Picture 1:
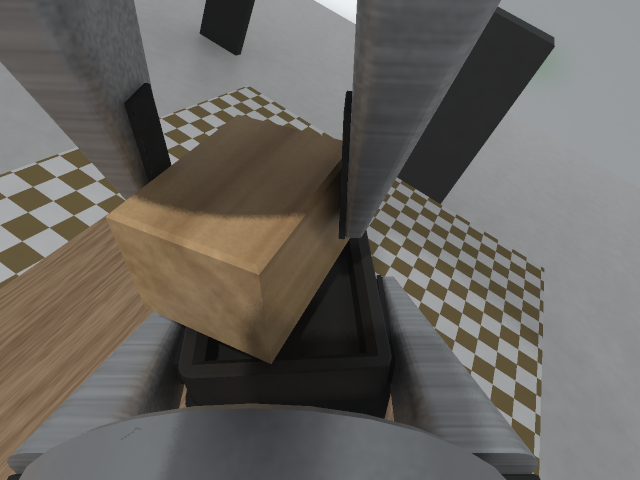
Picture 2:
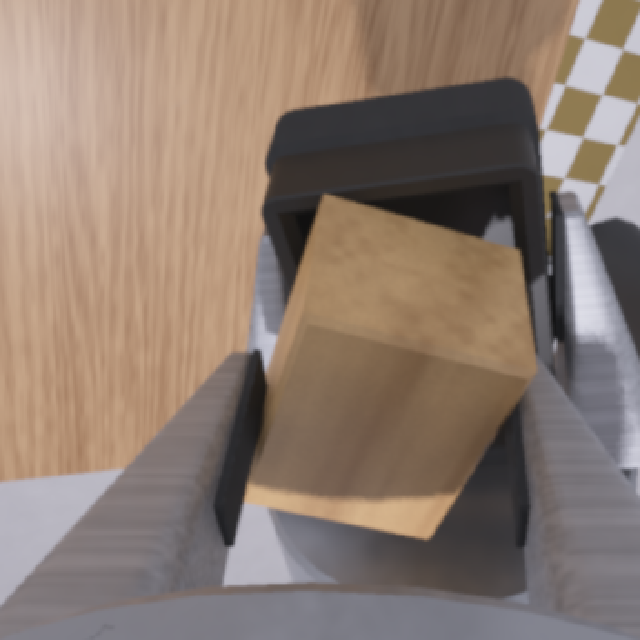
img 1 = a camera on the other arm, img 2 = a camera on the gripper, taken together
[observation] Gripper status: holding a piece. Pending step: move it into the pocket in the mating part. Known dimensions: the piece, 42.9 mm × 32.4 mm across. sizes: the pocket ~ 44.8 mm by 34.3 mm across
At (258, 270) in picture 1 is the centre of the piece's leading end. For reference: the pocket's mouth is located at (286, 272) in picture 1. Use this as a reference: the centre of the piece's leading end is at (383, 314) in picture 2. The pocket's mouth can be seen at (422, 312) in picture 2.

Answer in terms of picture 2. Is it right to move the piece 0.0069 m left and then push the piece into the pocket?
Not yet. That move goes the wrong way. Roll the piece 28.7 degrees counterclockwise, as seen from its tail end. Move the piece 0.0069 m right. Then push it straight in.

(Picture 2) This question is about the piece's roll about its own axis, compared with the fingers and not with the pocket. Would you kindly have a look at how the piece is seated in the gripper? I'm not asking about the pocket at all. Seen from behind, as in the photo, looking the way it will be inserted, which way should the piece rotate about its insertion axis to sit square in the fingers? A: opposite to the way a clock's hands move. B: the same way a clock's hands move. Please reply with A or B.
A
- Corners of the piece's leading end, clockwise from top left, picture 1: (250, 206), (347, 237), (269, 361), (152, 309)
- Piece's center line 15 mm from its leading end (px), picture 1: (251, 224)
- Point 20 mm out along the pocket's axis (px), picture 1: (281, 209)
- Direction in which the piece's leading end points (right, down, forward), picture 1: [0.00, 0.73, 0.69]
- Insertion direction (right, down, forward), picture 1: [0.00, 0.73, 0.69]
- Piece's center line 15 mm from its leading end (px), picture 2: (379, 377)
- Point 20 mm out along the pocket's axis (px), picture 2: (422, 399)
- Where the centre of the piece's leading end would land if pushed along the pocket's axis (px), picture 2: (383, 313)
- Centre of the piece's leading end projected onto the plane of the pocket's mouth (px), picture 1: (258, 270)
